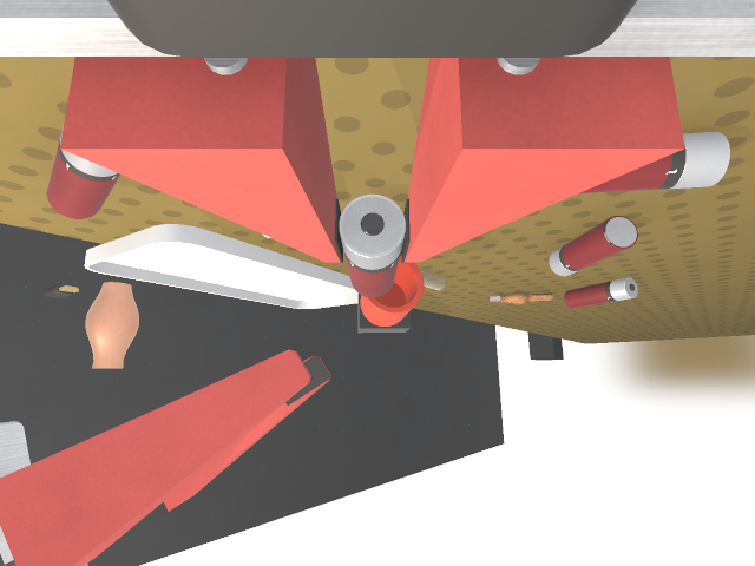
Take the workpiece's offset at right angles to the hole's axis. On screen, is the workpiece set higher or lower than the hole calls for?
higher
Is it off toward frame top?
Yes
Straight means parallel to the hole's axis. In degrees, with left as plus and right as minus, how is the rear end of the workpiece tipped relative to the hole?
+3°
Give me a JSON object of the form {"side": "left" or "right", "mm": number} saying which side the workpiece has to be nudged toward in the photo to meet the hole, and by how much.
{"side": "right", "mm": 10}
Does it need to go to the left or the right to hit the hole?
right
